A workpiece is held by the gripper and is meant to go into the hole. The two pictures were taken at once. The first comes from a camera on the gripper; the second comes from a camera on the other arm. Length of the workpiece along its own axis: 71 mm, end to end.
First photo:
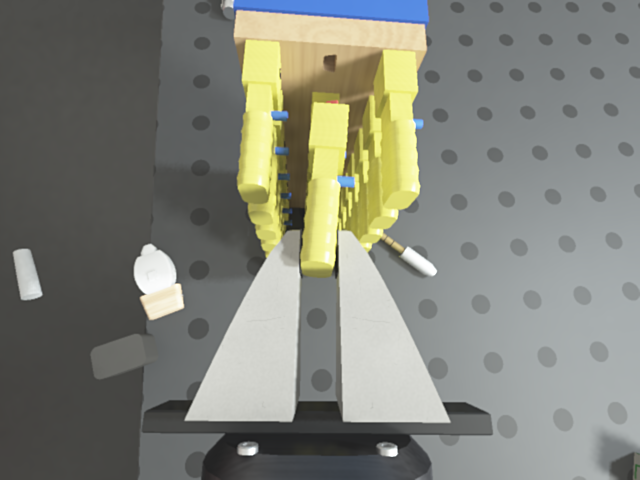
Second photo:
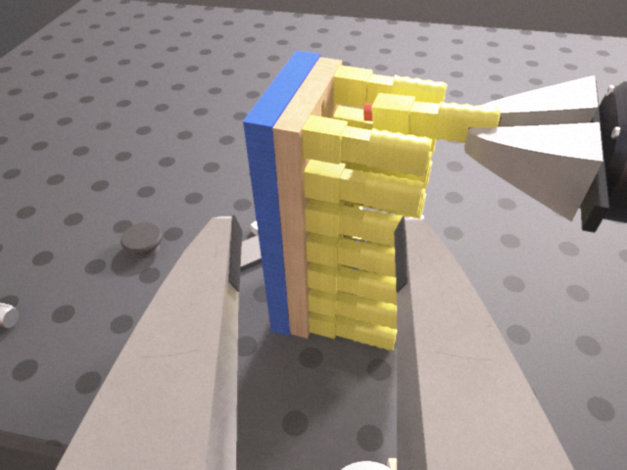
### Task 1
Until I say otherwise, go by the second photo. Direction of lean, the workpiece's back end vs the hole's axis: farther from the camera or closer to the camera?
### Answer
closer
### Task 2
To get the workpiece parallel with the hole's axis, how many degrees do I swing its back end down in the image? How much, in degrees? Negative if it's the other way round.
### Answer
3
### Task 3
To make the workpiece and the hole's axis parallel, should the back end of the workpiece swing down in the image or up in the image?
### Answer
down
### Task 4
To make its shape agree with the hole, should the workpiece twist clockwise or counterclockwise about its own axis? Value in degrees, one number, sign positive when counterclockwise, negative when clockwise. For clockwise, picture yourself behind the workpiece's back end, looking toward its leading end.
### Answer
-4
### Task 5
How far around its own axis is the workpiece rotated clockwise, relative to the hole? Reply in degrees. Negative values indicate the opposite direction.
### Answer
-4
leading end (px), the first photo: [331, 108]
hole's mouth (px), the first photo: [329, 63]
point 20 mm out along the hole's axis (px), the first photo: [329, 101]
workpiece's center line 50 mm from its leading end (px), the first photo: [321, 214]
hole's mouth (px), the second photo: [322, 109]
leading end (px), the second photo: [364, 113]
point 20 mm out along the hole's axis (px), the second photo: [356, 114]
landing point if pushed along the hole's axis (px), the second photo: [323, 106]
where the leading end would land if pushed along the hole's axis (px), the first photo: [331, 61]
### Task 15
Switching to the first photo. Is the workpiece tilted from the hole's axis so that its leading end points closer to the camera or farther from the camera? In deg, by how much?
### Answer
farther, 6°
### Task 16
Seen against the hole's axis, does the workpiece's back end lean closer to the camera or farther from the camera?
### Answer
closer
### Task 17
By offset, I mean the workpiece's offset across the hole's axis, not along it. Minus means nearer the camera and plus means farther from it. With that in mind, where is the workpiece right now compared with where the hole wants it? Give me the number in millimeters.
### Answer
-1 mm
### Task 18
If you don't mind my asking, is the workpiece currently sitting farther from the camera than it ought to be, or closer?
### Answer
closer
